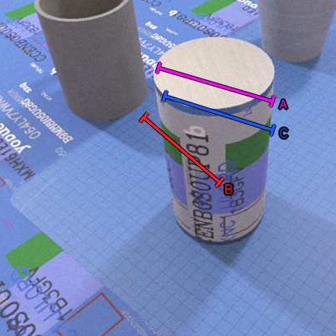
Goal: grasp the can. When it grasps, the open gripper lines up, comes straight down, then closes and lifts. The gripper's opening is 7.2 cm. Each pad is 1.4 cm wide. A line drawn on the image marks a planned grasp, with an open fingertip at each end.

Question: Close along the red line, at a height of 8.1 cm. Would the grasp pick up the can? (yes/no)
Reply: no
